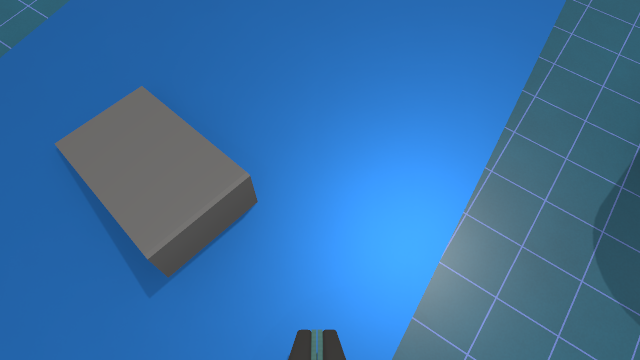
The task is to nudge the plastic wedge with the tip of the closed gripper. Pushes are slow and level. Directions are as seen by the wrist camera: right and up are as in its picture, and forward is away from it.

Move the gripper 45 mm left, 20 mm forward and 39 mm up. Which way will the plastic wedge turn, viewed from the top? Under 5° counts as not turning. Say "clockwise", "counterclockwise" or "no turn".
no turn

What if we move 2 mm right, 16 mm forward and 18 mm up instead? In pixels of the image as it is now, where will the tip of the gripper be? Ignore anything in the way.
[323, 270]

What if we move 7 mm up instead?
[317, 313]

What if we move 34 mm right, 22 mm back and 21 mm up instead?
[443, 287]
